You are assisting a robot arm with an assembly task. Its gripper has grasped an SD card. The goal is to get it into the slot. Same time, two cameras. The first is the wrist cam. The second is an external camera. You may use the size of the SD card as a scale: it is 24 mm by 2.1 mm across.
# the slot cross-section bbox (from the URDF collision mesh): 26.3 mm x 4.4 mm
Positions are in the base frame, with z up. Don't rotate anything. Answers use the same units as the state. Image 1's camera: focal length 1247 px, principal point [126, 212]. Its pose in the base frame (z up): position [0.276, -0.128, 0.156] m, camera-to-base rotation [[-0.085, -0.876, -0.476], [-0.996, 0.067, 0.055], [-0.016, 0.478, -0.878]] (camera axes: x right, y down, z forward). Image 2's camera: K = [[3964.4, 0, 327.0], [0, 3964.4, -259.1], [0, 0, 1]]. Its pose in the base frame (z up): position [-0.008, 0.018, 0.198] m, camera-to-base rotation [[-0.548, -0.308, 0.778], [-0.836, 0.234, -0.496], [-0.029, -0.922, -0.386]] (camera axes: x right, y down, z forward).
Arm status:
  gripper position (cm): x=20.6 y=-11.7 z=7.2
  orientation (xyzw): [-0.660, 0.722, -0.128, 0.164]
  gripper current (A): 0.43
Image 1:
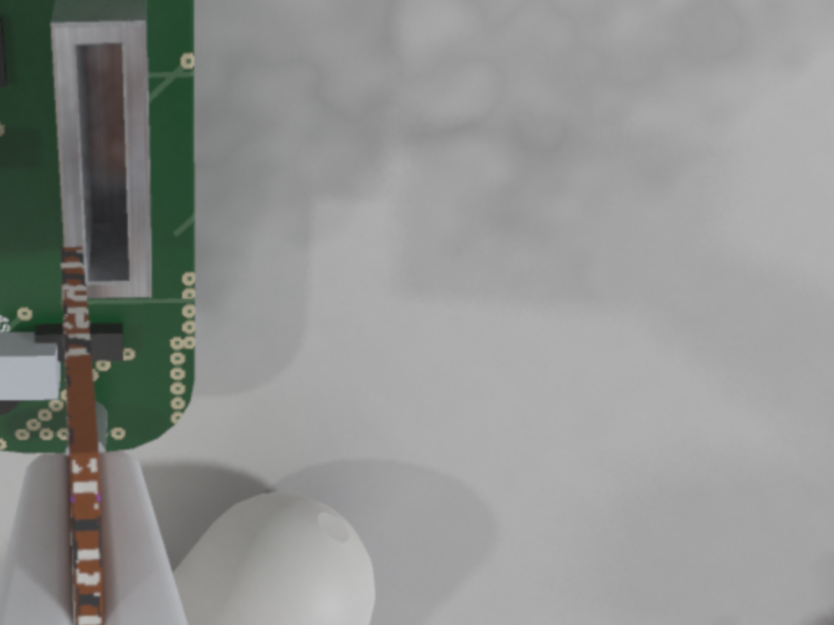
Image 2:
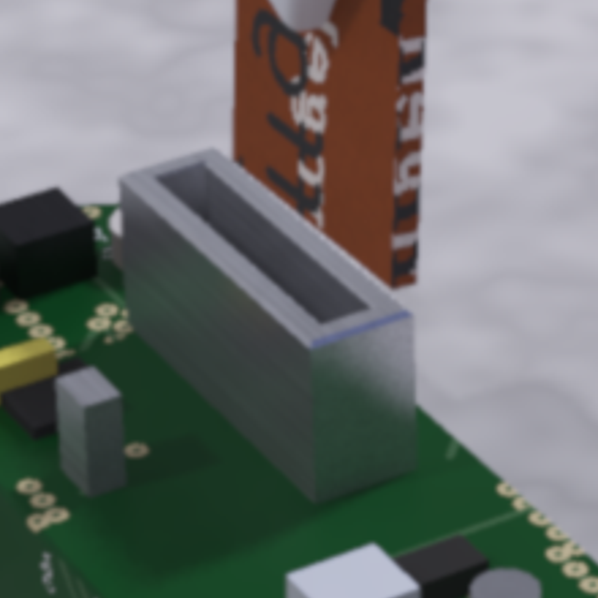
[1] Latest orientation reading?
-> [-0.660, 0.722, -0.128, 0.164]

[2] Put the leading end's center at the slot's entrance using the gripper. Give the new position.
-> x=22.1 y=-12.1 z=6.2
